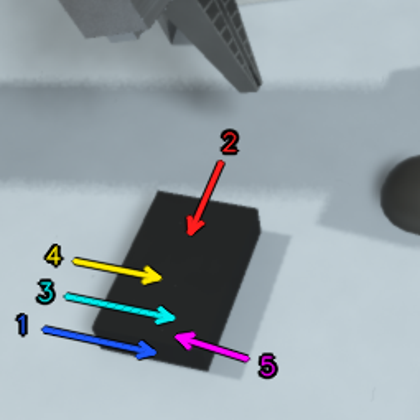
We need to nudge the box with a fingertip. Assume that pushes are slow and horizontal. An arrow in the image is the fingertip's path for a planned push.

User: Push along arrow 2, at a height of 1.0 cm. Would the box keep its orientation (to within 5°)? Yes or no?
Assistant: Yes
